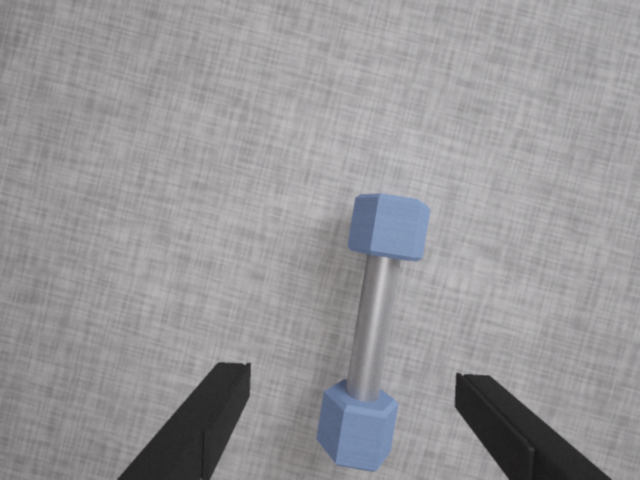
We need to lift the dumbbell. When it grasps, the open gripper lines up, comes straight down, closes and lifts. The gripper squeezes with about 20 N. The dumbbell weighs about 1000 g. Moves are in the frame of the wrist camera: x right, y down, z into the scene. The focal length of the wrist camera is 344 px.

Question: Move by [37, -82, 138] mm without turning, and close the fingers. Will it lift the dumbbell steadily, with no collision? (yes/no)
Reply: no

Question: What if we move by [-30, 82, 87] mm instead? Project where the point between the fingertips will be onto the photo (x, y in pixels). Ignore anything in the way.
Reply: [284, 463]

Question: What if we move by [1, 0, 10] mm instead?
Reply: [350, 372]
